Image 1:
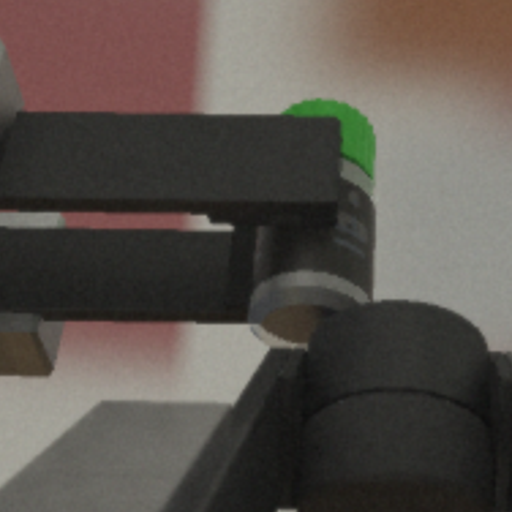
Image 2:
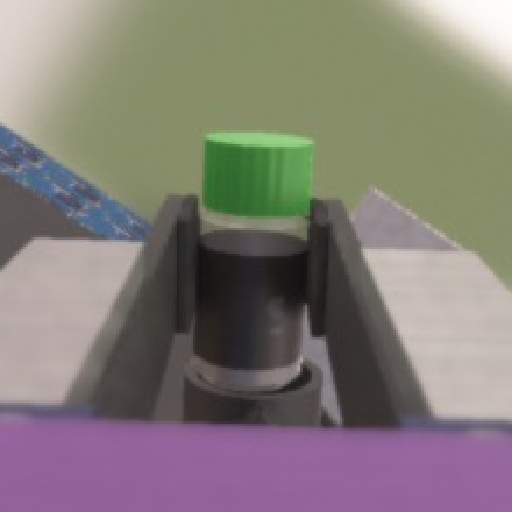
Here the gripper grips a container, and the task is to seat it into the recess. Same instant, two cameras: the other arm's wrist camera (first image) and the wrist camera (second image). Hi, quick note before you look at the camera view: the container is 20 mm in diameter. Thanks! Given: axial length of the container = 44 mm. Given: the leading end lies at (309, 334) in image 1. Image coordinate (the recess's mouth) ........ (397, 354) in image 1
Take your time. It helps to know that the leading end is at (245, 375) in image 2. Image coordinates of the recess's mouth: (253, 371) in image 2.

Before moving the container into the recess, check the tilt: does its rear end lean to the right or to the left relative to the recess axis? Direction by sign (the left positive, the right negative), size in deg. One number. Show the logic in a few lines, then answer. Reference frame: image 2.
Leading end at (245, 375)
30 mm back along its center line: (254, 217)
If it were straight, that would be at (254, 217)
The difference has a component of 0.5 px to the right
At about 5.62 px/mm, that's 0.5 / 5.62 = 0.1 mm
Its rear end leans asin(0.1 / 30) = 0° that way
Answer: 0
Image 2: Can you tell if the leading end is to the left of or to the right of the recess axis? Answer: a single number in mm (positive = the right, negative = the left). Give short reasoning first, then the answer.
Leading end at (245, 375), recess at (253, 371)
Gap along the axis ≈ 4.8 mm
Pushed straight in, it lands at (244, 398)
Its miss has a component of 7.7 px to the left
Scale that way ≈ 5.14 px/mm
Offset = 7.7 / 5.14 = 1.5 mm
Answer: -1.5
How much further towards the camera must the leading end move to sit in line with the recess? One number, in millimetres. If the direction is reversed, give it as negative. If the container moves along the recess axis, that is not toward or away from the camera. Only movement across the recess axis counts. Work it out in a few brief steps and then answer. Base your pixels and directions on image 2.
Image 2: leading end at (245, 375), recess at (253, 371)
Image 1: leading end at (309, 334), recess at (397, 354)
Let g be the gap along the axis, d the offset away from image 2's camera, and s the offset to the right in image 2
s ≈ -1.5 mm
In image 2 it looks -0.7 mm out along the axis: 0.93 g + 0.36 d = -0.7
In image 1 it looks -14.2 mm across the axis (right is positive): 1.0 d = -14.2
Solving: g = 4.7 mm, d = -14.2 mm
Answer: -14.2
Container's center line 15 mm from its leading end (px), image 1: (314, 261)
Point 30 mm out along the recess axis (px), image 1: (400, 210)
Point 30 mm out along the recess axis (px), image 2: (261, 226)
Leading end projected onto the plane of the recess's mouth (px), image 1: (307, 358)
